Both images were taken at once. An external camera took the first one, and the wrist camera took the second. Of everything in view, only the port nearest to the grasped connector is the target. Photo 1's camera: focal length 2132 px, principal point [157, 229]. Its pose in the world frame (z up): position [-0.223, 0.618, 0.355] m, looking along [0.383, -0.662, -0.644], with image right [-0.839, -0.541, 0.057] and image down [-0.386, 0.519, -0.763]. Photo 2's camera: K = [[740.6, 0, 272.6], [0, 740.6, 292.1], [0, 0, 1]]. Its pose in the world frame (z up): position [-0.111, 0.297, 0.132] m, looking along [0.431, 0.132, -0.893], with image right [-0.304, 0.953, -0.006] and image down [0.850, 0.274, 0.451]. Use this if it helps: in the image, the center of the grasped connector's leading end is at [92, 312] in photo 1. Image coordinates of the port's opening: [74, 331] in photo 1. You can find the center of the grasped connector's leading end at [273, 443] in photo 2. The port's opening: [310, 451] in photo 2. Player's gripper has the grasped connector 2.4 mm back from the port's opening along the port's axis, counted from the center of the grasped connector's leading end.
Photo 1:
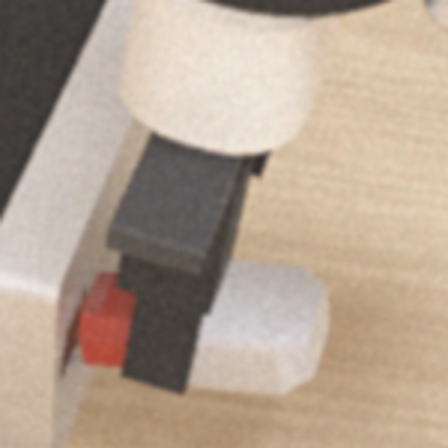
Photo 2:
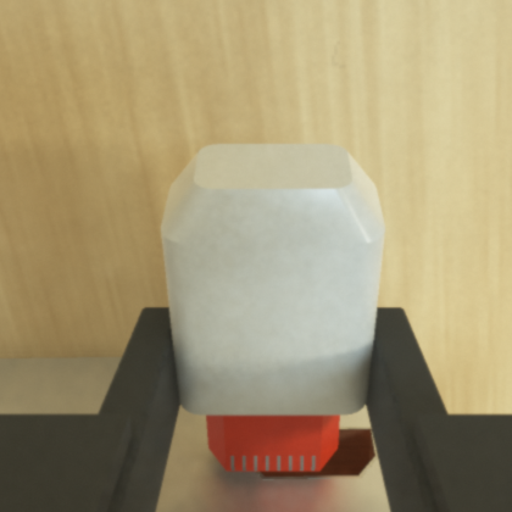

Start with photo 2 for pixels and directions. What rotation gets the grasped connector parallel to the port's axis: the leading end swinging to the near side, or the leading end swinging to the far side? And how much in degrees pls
10.3° to the near side
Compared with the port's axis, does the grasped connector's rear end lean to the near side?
Yes
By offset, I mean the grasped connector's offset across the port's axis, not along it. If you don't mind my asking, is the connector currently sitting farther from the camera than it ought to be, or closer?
closer
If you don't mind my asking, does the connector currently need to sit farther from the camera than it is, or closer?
farther
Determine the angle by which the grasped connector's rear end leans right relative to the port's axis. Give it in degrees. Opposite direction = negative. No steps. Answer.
+1.2
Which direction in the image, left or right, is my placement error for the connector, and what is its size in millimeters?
Left, 6.2 mm
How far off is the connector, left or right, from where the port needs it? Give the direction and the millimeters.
6.2 mm left
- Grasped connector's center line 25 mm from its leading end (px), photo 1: [200, 322]
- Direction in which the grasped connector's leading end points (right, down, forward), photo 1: [-0.96, -0.07, 0.28]
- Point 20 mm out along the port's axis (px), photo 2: [310, 350]
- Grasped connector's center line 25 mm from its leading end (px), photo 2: [273, 328]
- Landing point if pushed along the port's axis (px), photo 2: [273, 455]
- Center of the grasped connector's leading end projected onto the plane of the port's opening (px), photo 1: [82, 310]
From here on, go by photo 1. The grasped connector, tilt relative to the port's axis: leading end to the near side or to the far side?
Far side
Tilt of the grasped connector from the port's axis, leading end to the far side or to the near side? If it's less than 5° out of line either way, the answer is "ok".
Far side
